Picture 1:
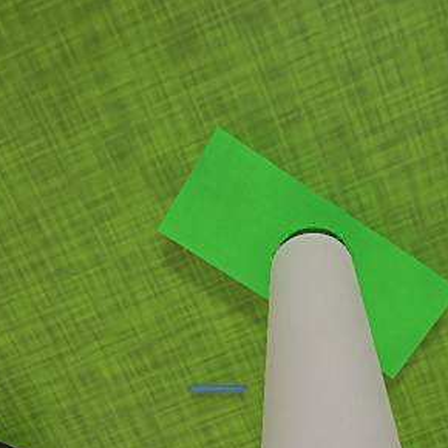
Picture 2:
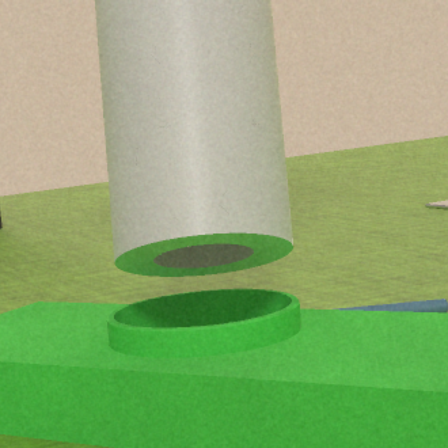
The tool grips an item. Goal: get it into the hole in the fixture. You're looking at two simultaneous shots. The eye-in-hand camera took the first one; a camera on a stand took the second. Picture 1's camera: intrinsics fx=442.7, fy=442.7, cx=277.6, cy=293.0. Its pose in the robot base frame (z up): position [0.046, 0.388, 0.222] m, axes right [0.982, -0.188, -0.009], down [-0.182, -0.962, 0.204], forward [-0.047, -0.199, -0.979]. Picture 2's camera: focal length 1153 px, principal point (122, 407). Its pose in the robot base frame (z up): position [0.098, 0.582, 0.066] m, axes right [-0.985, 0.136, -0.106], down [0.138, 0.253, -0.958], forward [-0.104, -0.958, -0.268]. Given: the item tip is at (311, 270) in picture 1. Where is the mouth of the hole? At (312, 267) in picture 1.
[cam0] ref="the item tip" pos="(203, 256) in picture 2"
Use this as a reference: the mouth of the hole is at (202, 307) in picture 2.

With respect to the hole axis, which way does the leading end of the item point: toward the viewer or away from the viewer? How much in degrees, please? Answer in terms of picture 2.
Toward, 21°
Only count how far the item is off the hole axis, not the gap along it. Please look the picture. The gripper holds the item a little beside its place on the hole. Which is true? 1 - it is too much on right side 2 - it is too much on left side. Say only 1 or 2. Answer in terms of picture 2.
1
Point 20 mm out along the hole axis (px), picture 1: (316, 274)
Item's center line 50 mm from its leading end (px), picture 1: (319, 344)
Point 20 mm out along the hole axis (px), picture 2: (193, 208)
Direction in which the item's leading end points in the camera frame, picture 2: [0.07, 0.99, -0.10]
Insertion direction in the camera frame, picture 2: [0.11, 0.96, 0.27]
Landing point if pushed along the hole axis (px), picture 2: (208, 307)
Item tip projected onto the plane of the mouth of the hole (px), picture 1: (310, 267)
